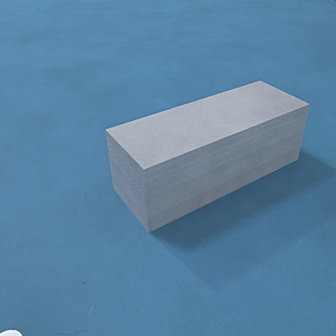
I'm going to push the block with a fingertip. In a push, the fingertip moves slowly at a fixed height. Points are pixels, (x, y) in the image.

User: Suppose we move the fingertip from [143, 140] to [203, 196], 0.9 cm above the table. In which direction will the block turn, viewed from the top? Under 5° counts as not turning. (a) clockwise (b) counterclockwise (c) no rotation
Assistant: b
